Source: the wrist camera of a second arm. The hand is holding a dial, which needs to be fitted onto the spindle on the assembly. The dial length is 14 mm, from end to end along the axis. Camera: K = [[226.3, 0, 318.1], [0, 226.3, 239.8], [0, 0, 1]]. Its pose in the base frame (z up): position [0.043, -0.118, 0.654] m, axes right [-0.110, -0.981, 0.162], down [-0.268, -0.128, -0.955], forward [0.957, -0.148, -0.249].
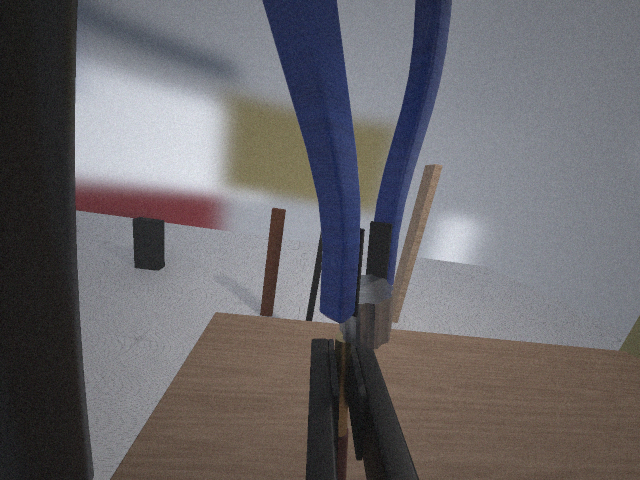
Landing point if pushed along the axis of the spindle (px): (363, 343)
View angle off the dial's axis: 47.5 degrees
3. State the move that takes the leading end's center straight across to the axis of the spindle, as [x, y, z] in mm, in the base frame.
[3.4, 5.4, -0.9]
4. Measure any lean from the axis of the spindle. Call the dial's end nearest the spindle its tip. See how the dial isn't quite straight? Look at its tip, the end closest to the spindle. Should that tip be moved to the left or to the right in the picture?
Left
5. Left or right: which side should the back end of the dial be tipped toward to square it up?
Right
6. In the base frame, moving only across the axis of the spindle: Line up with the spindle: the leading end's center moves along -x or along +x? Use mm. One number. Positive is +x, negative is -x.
3
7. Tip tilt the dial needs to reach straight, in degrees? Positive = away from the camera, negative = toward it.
-6.7°
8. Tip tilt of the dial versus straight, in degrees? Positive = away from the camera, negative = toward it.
+6.7°
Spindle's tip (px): (343, 336)
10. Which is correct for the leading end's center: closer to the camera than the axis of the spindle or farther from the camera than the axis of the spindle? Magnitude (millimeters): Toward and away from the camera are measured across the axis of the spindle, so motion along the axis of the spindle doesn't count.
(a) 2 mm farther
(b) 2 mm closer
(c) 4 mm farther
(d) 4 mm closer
b
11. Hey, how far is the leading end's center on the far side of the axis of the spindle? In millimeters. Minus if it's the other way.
-2
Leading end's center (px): (364, 329)
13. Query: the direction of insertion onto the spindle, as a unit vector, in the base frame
[-0.01, -0.16, -0.99]
